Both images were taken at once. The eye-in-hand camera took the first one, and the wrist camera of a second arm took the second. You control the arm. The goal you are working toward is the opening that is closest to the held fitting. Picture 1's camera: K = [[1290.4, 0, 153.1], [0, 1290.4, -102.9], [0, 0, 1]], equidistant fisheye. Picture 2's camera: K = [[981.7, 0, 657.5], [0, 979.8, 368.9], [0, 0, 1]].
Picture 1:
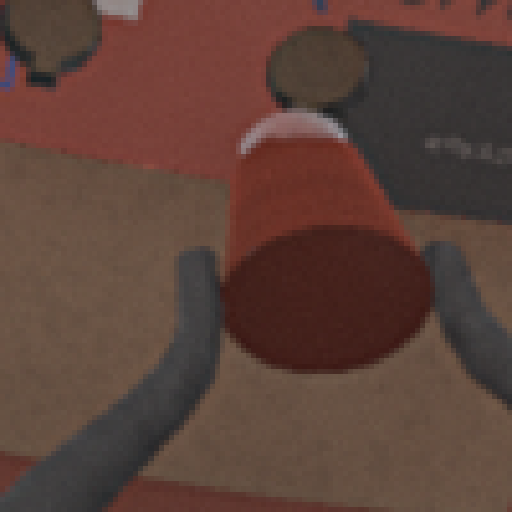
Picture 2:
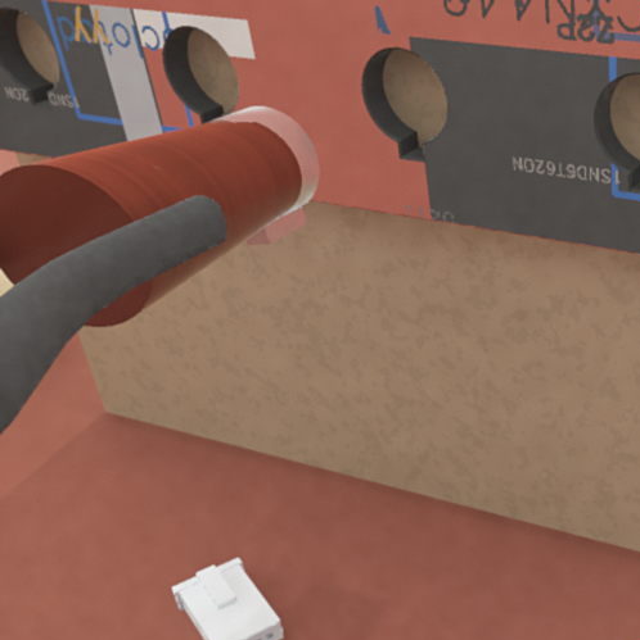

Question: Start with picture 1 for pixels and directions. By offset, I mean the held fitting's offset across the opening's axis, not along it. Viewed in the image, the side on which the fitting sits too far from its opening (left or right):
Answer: Left
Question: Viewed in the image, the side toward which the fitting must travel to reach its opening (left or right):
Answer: Right
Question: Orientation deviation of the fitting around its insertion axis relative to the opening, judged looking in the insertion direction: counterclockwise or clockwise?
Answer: counterclockwise
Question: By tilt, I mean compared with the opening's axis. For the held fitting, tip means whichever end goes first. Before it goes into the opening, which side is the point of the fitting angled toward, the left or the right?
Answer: It's angled toward the left.
